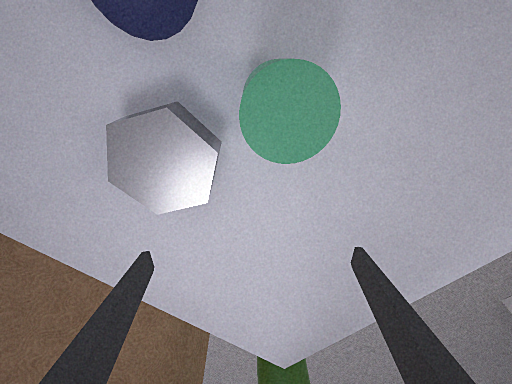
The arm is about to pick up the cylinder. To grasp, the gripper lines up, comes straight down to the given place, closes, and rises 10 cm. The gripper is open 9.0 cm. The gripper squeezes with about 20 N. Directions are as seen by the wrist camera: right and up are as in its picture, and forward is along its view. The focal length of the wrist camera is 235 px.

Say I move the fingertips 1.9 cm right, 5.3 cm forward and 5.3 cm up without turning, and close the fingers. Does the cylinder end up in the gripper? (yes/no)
no

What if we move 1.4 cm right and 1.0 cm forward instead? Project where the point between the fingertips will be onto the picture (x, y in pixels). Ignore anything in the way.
(281, 252)

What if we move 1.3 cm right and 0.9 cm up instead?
(281, 236)

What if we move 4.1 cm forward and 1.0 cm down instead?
(253, 255)

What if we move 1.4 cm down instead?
(253, 288)

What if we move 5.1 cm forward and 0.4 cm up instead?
(254, 229)

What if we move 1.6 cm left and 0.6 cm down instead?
(216, 270)

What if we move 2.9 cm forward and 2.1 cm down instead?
(253, 279)
